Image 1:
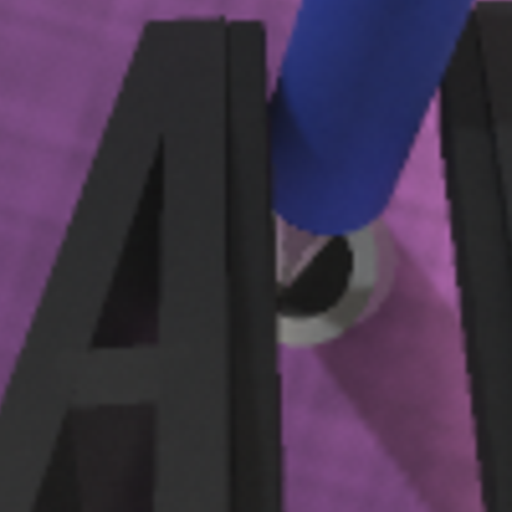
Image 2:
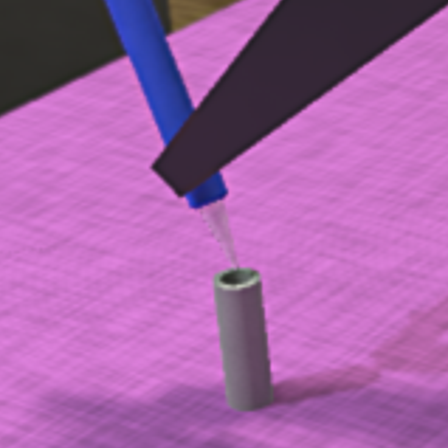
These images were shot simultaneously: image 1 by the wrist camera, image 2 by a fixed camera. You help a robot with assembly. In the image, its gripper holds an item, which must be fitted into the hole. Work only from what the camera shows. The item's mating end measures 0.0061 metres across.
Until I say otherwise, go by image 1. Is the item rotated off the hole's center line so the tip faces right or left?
left
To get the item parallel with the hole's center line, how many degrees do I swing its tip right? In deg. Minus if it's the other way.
13
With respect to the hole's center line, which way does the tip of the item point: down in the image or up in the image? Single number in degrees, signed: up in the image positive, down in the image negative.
-24
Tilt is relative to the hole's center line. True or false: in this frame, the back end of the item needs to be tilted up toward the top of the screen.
False
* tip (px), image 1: (285, 276)
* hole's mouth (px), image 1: (299, 263)
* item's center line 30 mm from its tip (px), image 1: (363, 63)
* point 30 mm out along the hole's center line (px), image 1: (258, 267)
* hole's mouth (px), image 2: (236, 277)
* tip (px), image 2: (237, 269)
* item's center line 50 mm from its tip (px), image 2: (151, 56)
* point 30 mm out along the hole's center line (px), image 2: (222, 152)
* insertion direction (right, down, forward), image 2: [0.06, 0.88, 0.47]
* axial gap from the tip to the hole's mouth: 0.3 cm
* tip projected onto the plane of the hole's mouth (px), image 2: (238, 279)
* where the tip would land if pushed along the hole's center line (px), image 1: (288, 275)
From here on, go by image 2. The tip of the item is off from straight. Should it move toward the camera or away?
away
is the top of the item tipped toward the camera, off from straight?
no
